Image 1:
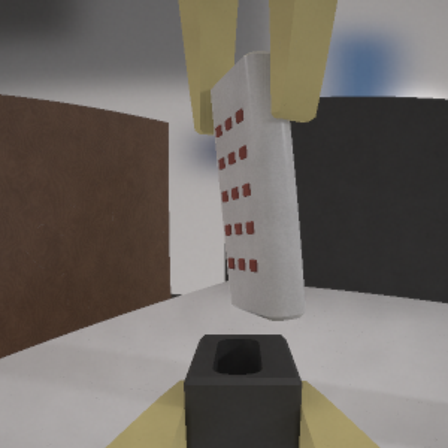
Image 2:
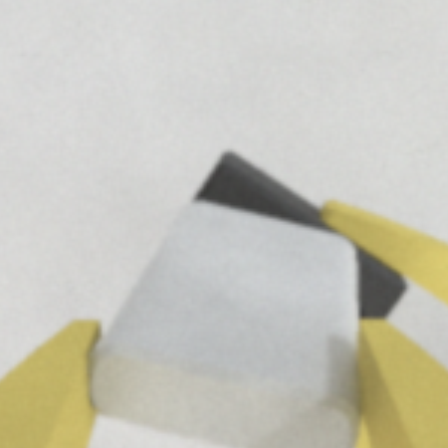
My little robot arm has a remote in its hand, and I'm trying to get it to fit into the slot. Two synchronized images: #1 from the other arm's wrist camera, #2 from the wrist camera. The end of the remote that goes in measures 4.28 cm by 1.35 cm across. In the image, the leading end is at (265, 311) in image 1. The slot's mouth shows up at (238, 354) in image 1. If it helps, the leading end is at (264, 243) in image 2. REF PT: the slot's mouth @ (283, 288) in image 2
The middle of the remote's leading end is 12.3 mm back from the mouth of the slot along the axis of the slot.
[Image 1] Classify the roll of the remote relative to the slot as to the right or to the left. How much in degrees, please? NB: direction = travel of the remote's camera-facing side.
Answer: right, 20 degrees

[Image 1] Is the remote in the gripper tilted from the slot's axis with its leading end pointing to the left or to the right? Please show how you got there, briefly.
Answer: Leading end at (265, 311)
50 mm back along its center line: (252, 166)
If it were straight, that would be at (267, 165)
The difference has a component of 14.6 px to the left
At about 3.01 px/mm, that's 14.6 / 3.01 = 4.9 mm
Its rear end leans asin(4.9 / 50) = 6° that way, so its leading end points to the right
So: right

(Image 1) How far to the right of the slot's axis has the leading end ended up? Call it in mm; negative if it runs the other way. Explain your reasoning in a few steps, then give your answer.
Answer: Leading end at (265, 311), slot at (238, 354)
Gap along the axis ≈ 12.3 mm
Pushed straight in, it lands at (265, 345)
Its miss has a component of 27.0 px to the right
Scale that way ≈ 2.95 px/mm
Offset = 27.0 / 2.95 = 9.2 mm
So: +9.2

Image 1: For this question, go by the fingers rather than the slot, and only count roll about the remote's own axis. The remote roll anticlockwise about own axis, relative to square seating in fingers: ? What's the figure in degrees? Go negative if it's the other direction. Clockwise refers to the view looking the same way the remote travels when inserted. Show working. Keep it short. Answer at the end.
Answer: Across its leading end, its midline runs from (251, 313) to (279, 309)
Square in the fingers, that would run from (253, 313) to (277, 308)
So it's rolled about 13° clockwise
So: -13

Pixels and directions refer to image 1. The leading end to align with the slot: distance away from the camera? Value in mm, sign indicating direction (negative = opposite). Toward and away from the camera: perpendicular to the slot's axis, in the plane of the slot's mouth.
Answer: -11.8

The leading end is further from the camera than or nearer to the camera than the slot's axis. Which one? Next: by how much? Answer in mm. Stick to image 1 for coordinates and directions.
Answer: further, 11.8 mm
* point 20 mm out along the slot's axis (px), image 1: (238, 293)
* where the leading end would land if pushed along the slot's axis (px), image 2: (265, 232)

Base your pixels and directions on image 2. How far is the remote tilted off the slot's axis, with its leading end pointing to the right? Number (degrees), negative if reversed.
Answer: +3

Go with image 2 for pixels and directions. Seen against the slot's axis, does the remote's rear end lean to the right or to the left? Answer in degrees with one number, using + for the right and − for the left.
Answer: -3
